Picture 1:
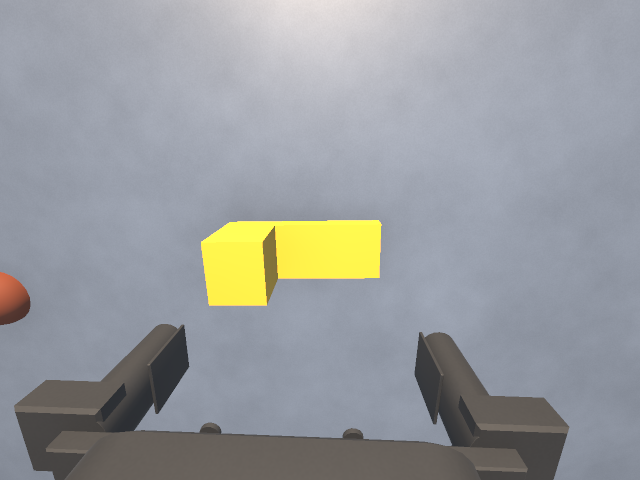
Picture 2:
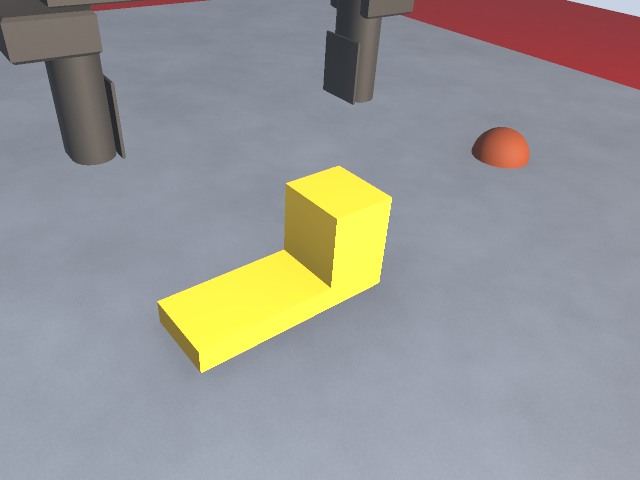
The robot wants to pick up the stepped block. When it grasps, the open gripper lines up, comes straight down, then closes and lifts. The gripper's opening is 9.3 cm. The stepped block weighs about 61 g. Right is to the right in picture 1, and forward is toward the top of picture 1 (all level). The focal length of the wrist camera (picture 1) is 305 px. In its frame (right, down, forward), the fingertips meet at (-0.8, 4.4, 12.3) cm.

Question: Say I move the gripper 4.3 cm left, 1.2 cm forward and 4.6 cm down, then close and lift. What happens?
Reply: It's held firmly, and lifts cleanly.
